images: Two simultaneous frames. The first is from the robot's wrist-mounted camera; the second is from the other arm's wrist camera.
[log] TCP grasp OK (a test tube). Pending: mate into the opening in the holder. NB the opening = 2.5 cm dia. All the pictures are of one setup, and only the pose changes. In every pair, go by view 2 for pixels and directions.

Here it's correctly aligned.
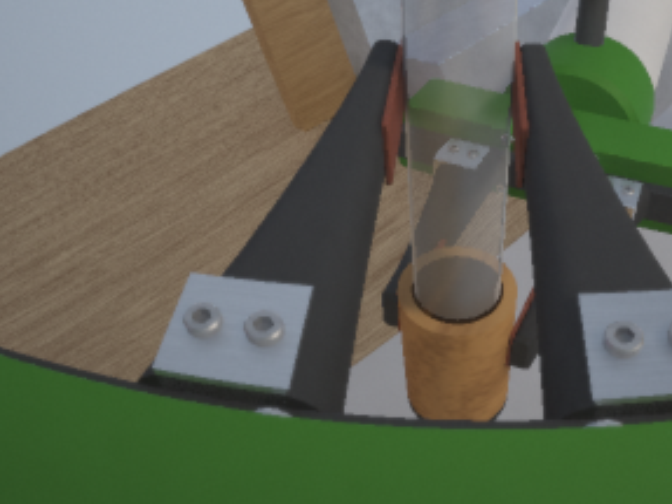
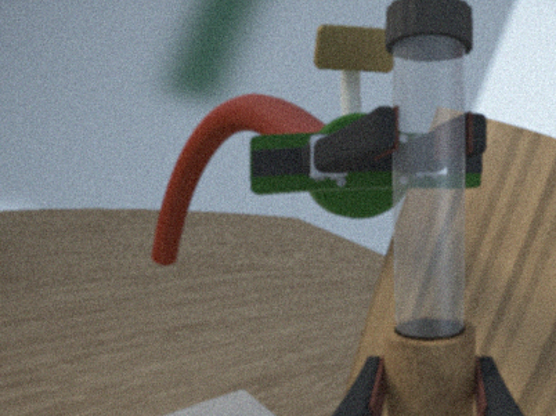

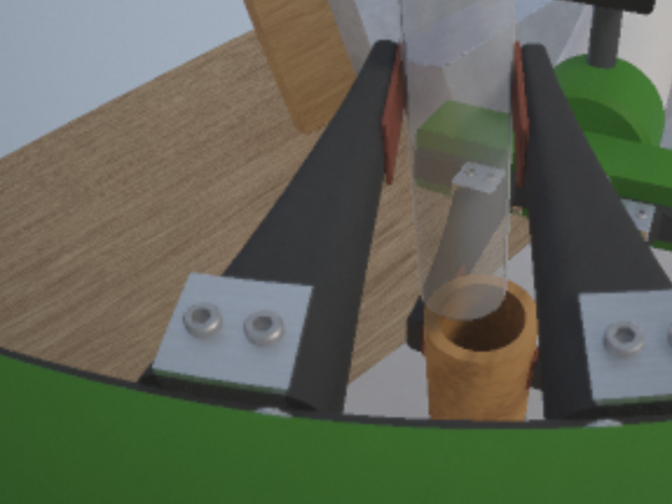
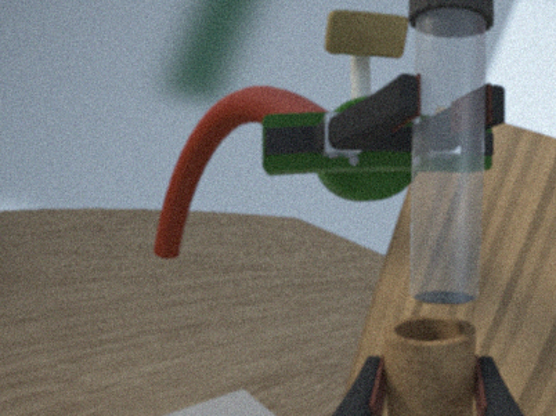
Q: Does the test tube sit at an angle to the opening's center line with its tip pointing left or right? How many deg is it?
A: Left, 1°

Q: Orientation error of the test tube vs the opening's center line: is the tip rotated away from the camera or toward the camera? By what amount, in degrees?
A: 0°
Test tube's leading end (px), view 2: x=444, y=297
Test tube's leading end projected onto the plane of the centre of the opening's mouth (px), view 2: x=444, y=327

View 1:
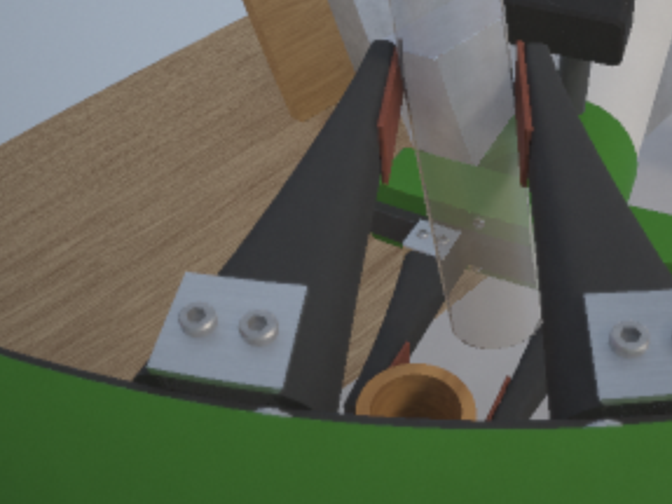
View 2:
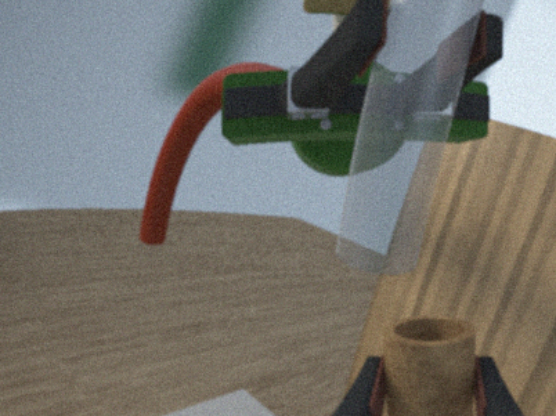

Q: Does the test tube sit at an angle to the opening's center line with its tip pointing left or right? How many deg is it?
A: Left, 13°

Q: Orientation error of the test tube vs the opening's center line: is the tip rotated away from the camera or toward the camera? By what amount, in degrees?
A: Away, 11°
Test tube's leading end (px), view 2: x=375, y=260
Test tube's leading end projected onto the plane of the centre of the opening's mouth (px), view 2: x=379, y=348

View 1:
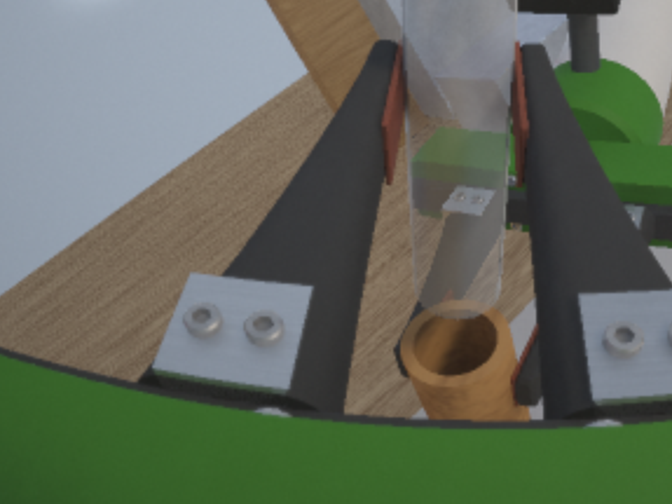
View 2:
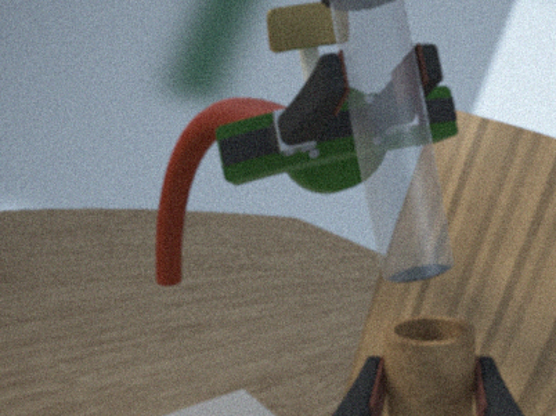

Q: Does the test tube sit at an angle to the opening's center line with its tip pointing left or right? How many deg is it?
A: Right, 10°

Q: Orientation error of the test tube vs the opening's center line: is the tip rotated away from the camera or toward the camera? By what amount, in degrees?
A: Away, 3°
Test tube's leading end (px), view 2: x=419, y=273
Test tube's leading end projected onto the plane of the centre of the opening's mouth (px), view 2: x=419, y=332

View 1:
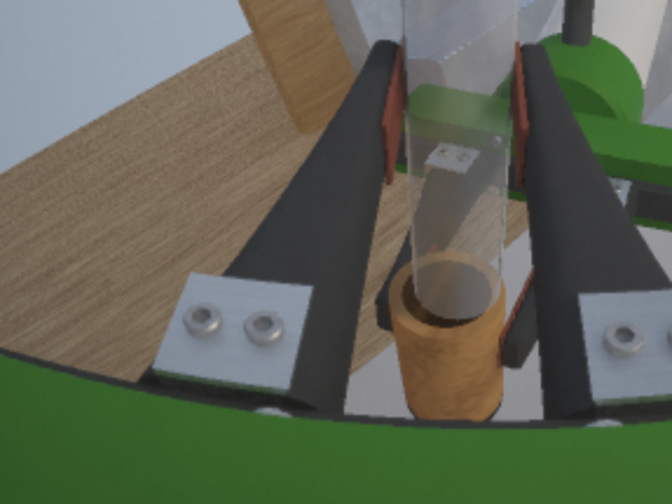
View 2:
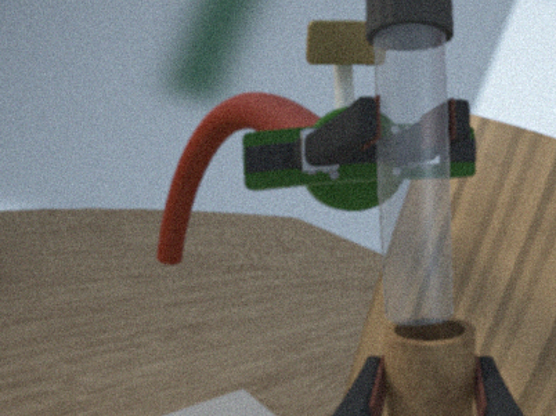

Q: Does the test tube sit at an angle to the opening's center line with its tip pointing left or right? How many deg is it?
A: Right, 2°

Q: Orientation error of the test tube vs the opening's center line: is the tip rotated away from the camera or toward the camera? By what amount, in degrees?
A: Away, 1°
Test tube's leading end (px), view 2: x=419, y=316
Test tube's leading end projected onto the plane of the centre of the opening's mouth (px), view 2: x=419, y=328

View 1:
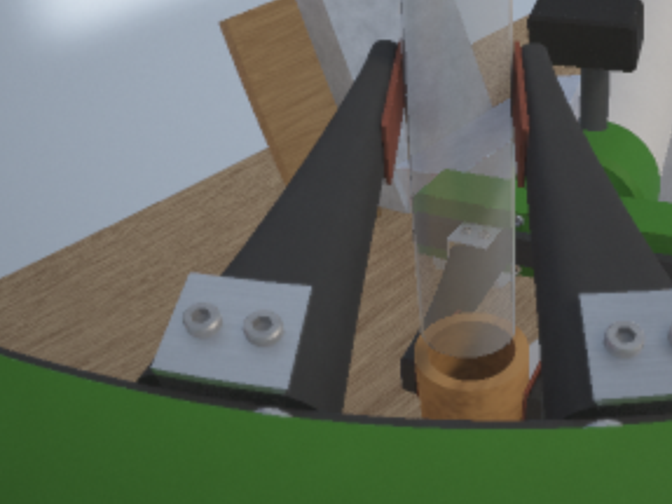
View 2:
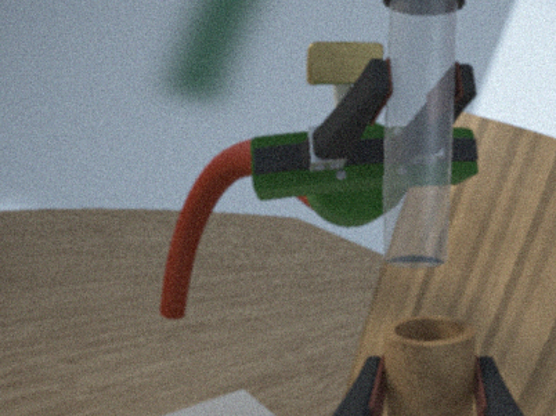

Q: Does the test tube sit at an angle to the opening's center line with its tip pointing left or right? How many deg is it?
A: Left, 2°

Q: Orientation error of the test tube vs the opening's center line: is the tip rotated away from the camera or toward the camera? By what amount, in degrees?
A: Away, 6°
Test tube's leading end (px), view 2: x=415, y=261
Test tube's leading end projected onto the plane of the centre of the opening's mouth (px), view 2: x=416, y=317
